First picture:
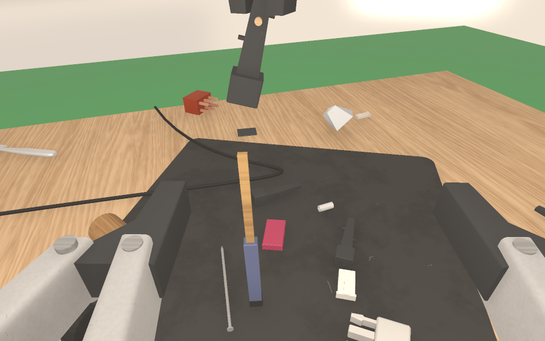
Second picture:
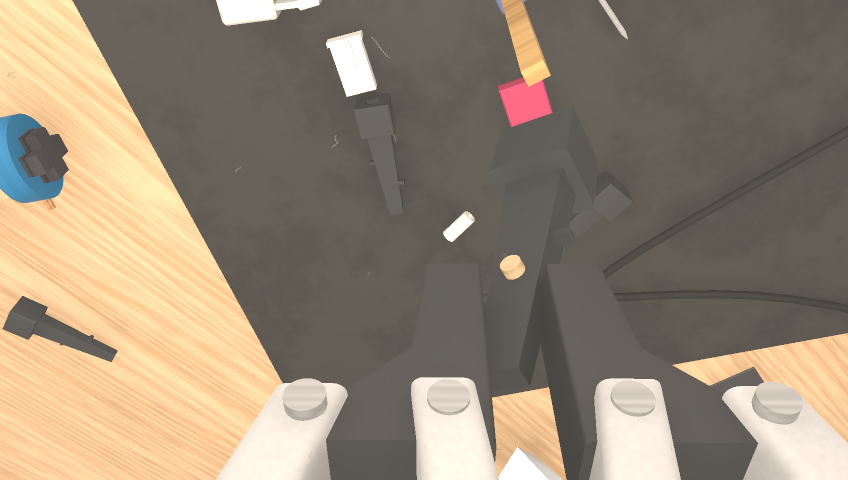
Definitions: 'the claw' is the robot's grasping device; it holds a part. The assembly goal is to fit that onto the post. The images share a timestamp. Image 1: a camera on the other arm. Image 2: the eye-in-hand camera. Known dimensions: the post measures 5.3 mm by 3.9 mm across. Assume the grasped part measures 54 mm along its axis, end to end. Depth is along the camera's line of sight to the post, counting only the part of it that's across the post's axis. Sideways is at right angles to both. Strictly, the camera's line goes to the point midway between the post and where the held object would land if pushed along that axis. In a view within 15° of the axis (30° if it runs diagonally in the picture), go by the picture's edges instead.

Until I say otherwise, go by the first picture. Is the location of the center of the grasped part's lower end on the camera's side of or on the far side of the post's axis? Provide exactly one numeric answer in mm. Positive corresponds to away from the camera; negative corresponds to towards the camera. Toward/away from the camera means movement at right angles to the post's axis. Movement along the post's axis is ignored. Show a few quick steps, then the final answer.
The first picture: leading end at (242, 100), post at (242, 153)
The second picture: leading end at (548, 147), post at (535, 73)
Let g be the gap along the axis, d the offset away from the first picture's camera, and s the offset to the right in the first picture
s ≈ 2.5 mm
In the first picture it looks 25.5 mm out along the axis: 0.85 g + 0.52 d = 25.5
In the second picture it looks 13.5 mm out along the axis: 0.37 g + 0.91 d + 0.2 s = 13.5
Solving: g = 28.3 mm, d = 2.8 mm
Final answer: 2.8

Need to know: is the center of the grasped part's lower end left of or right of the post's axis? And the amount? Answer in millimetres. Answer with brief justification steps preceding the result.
Leading end at (242, 100), post at (242, 153)
Gap along the axis ≈ 28.2 mm
Pushed straight on, it lands at (246, 150)
Its miss has a component of 4.8 px right
Scale that way ≈ 1.91 px/mm
Offset = 4.8 / 1.91 = 2.5 mm
Final answer: 2.5 mm right

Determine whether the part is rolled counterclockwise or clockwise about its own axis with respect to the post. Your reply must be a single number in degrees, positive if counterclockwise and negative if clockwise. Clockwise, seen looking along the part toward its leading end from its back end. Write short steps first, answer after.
Across its leading end, its midline runs from (227, 96) to (257, 103)
Matched to the post, that would run from (227, 97) to (257, 103)
So it's rolled about 2° clockwise
Final answer: -2

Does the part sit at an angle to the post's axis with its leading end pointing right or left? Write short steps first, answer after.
Leading end at (242, 100)
30 mm back along its center line: (255, 35)
If it were straight, that would be at (237, 33)
The difference has a component of 18.3 px right
At about 2.33 px/mm, that's 18.3 / 2.33 = 7.9 mm
Its back end leans asin(7.9 / 30) = 15° that way, so its leading end points left
Final answer: Left

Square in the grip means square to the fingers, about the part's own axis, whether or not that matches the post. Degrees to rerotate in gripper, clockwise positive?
+30°

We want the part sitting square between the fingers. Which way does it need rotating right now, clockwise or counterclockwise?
It needs rotating clockwise, by 30°.
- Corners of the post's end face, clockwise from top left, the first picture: (237, 152), (247, 151), (247, 155), (237, 156)
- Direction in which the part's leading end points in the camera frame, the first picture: [-0.23, 0.81, 0.54]
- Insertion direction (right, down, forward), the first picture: [0.03, 0.82, 0.57]
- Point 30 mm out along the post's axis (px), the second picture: (554, 132)
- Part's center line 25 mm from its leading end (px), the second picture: (531, 233)
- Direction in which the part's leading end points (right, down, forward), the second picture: [0.24, -0.65, 0.72]
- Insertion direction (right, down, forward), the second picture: [0.02, -0.56, 0.83]
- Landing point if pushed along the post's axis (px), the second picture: (532, 90)

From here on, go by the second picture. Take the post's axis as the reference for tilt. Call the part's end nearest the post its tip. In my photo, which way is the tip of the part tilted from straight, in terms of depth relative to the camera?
Toward the camera

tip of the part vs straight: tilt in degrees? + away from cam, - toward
-3°
